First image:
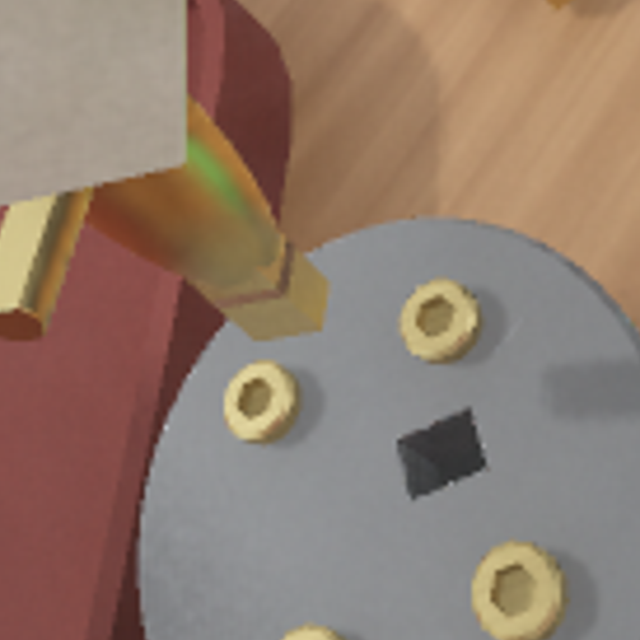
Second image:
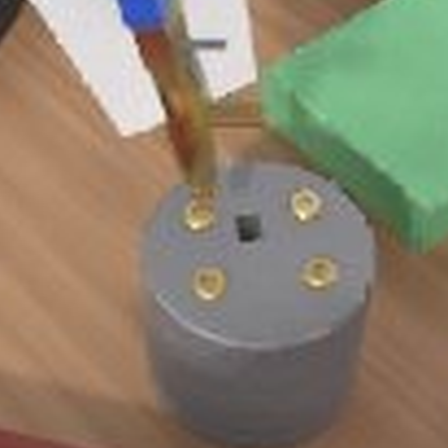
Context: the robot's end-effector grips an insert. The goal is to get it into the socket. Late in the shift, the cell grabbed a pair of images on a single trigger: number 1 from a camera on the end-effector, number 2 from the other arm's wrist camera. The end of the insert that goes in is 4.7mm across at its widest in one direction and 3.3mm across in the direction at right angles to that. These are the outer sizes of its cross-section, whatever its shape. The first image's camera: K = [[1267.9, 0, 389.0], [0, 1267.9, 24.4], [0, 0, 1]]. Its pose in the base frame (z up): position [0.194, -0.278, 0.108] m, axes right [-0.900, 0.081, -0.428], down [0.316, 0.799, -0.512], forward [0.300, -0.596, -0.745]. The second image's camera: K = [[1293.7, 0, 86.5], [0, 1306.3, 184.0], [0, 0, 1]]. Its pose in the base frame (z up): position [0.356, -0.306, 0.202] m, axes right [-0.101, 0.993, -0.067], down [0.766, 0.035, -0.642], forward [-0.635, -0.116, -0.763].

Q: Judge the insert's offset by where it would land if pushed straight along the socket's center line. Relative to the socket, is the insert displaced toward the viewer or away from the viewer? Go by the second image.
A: Toward the viewer

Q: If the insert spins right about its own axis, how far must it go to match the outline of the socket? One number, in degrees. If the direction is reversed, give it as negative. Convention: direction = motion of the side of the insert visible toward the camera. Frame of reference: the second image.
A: 17

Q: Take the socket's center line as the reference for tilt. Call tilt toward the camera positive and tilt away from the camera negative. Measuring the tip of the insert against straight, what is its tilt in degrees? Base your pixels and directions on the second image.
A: -2°

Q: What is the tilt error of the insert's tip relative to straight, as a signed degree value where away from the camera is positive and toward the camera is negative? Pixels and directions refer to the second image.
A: +2°

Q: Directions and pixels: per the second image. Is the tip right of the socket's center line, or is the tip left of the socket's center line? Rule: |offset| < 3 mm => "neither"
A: left

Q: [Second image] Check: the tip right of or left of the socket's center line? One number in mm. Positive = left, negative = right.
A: 6

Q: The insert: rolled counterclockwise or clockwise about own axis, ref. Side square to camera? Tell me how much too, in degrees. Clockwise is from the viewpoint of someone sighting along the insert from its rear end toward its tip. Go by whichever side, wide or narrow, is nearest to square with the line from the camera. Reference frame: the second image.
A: Unclear from this view: probably between 44° clockwise and 1° counterclockwise. I'd look again from closer, or from another side.

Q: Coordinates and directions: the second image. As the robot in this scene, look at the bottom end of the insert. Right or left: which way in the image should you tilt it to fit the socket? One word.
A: left

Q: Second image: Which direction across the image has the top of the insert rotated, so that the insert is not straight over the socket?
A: Left

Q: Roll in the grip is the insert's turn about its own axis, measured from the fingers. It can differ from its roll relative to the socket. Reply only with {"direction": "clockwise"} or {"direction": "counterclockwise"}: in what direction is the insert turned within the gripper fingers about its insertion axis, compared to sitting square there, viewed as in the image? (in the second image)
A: {"direction": "clockwise"}

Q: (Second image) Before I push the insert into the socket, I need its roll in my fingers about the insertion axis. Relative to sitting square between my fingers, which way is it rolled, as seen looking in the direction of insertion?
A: Clockwise
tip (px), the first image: (294, 313)
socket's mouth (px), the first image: (440, 453)
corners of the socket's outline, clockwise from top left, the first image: (396, 440), (469, 408), (487, 467), (410, 499)
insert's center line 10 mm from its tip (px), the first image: (201, 224)
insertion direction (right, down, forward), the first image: [0.43, 0.51, 0.74]
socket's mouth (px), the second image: (249, 227)
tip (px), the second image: (209, 201)
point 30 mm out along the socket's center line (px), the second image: (255, 99)
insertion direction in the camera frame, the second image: [0.07, 0.64, 0.76]
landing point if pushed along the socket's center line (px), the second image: (209, 245)
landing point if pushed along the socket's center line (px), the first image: (375, 370)
